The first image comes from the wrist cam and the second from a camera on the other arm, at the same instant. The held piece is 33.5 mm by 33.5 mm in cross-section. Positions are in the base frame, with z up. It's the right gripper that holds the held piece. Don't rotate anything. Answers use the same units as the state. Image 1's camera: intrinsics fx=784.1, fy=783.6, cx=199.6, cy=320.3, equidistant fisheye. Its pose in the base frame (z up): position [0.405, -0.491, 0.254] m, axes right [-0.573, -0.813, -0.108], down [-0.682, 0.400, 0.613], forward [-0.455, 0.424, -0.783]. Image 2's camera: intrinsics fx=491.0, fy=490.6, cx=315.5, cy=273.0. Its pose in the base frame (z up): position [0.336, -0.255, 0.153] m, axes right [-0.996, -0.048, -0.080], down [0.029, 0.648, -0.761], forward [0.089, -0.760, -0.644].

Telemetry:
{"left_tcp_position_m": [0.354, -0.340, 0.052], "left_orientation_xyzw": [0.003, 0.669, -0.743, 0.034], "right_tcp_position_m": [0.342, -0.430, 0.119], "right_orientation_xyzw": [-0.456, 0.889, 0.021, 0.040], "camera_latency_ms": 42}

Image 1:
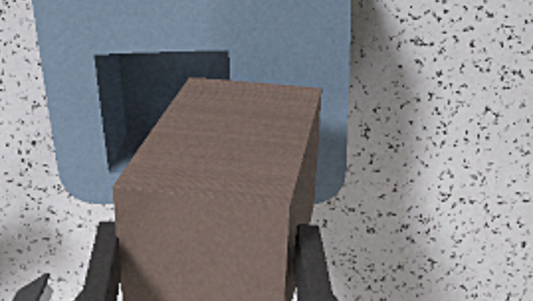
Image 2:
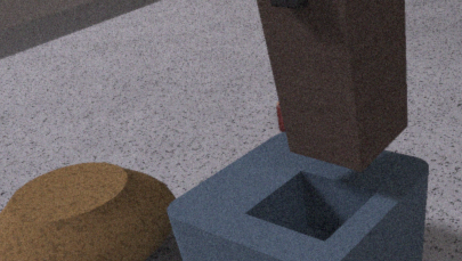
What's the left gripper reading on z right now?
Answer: 0.052
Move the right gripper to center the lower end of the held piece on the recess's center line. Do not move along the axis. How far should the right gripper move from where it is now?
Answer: [0.015, 0.020, 0.000]
